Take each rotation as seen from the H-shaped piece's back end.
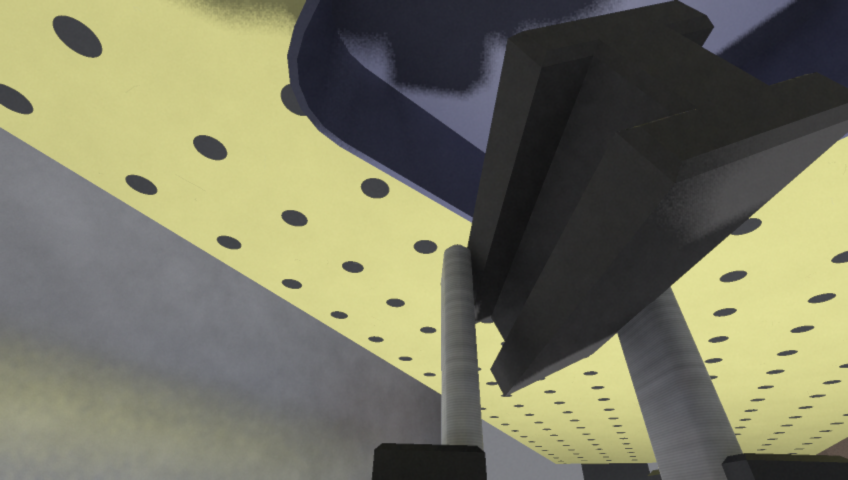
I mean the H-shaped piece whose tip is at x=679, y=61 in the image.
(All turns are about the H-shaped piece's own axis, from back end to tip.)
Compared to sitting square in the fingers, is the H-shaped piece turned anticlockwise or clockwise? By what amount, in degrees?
25° clockwise

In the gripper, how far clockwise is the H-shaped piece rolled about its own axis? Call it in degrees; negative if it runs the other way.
25
